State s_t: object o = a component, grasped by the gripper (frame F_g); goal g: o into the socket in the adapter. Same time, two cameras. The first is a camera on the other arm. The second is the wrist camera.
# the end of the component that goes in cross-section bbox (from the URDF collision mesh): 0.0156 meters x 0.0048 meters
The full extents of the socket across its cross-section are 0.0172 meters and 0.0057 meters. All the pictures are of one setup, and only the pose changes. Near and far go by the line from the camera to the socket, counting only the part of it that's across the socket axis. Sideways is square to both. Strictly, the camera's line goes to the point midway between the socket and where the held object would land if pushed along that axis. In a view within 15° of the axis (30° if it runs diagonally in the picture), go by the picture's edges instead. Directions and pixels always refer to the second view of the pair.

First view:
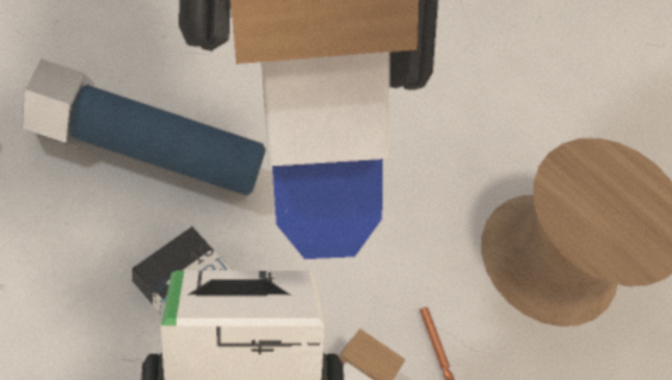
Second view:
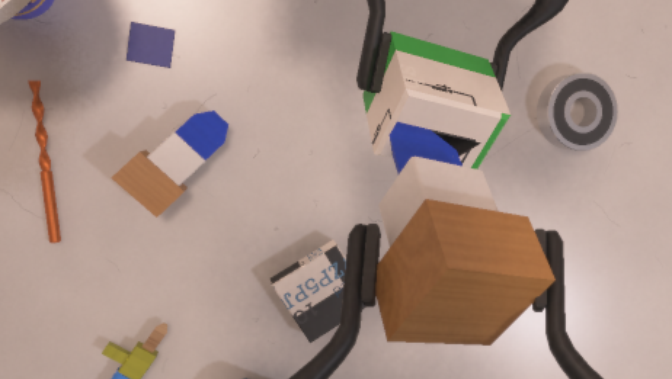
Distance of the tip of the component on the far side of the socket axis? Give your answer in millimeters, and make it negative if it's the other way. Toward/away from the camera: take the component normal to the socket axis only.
-16.5

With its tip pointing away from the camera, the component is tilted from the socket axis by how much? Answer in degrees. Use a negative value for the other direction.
-5

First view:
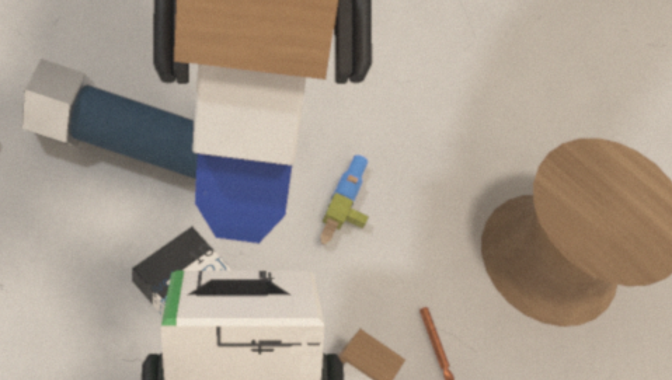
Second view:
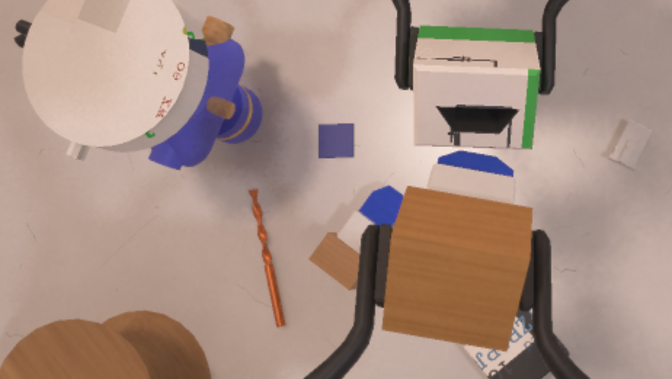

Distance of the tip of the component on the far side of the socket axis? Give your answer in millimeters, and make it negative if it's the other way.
5.2

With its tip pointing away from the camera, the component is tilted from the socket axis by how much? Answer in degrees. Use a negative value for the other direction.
1

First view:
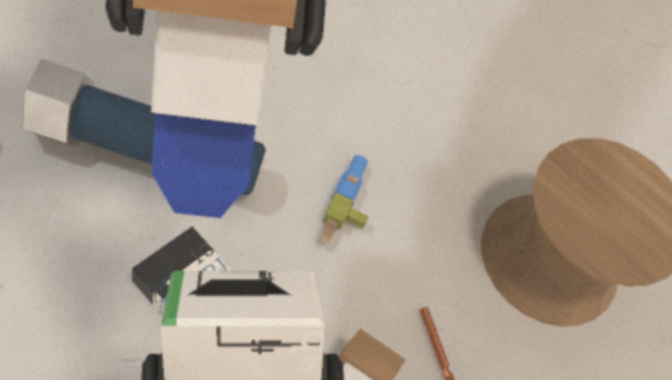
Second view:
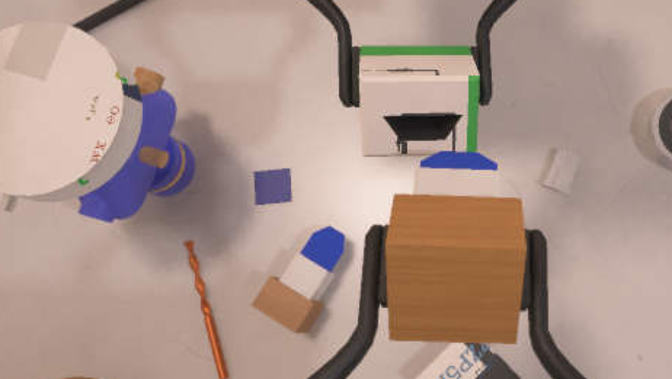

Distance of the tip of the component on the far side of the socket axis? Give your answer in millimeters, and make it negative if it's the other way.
2.2

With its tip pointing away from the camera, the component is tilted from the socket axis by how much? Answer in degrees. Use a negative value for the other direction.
-4

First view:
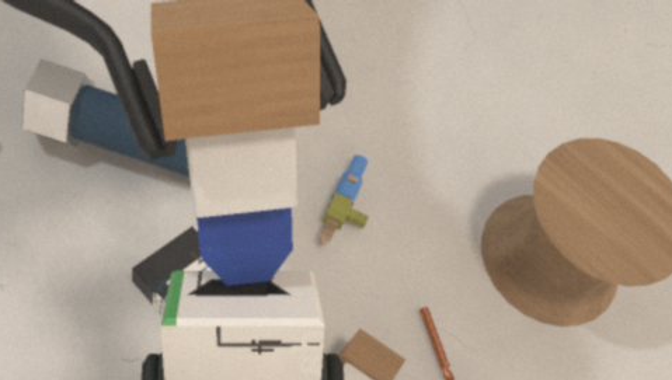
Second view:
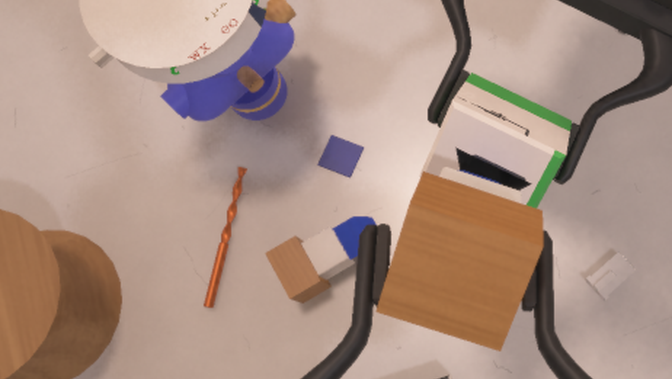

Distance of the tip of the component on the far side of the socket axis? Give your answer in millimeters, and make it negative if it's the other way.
1.3

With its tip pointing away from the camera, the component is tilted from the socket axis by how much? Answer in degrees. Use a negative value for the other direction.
5

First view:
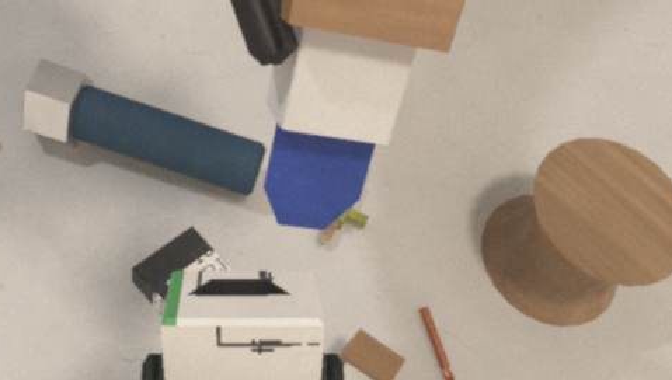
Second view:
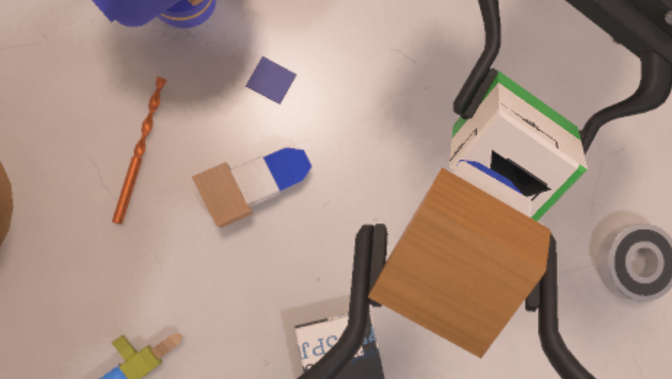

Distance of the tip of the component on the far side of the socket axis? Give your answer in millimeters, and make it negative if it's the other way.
-9.1

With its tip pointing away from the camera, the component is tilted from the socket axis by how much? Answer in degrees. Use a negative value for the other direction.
7
